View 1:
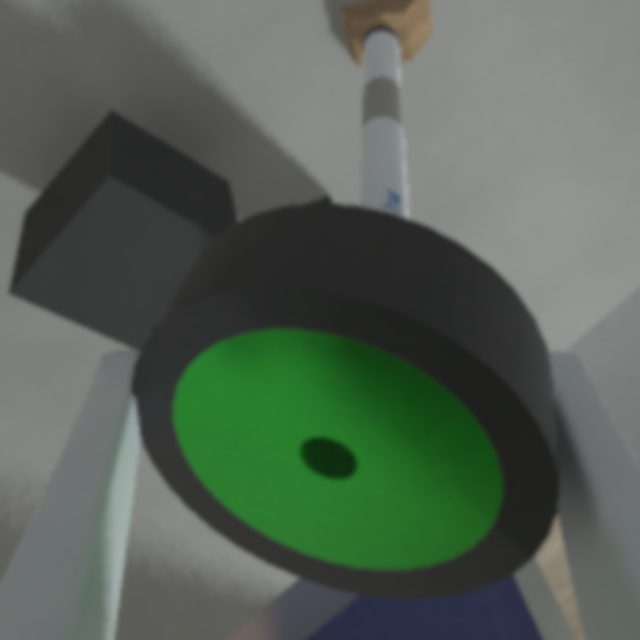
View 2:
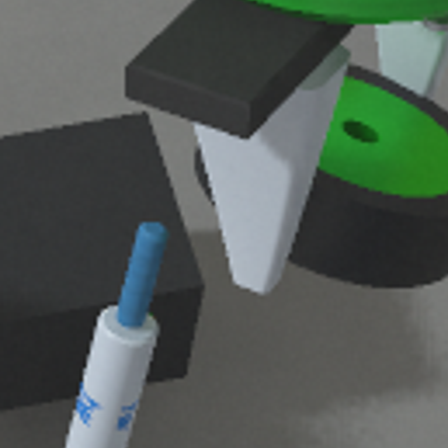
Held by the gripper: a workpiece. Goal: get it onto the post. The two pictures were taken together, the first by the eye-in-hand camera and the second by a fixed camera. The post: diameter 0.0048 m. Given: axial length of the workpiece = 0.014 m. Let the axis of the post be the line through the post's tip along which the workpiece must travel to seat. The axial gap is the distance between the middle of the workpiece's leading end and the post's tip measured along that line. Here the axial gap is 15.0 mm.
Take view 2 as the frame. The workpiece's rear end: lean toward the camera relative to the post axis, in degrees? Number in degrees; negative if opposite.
-8

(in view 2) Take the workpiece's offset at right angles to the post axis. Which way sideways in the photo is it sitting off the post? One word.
right

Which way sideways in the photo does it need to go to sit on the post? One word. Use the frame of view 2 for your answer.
left

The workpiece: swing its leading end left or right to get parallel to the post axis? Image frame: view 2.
right

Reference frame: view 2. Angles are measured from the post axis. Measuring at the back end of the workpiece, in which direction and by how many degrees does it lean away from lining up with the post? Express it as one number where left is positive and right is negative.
-6°

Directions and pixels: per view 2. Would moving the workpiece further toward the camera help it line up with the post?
No

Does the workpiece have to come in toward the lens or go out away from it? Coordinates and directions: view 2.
out
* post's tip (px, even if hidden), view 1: (385, 382)
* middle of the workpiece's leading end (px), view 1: (354, 354)
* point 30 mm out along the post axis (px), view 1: (388, 610)
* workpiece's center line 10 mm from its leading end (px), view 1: (336, 427)
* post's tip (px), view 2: (154, 228)
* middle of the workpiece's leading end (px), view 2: (326, 206)
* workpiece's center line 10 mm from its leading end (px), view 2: (351, 152)
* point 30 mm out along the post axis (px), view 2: (195, 74)
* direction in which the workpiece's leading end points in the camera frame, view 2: [-0.27, 0.78, 0.57]
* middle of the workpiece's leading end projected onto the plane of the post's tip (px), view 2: (302, 280)
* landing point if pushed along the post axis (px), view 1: (357, 262)
